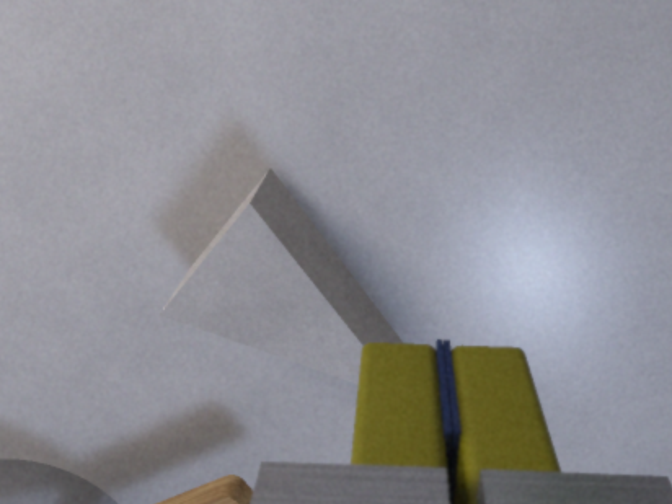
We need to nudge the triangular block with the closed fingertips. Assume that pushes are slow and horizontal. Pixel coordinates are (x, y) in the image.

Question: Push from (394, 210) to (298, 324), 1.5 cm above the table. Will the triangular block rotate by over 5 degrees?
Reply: Yes
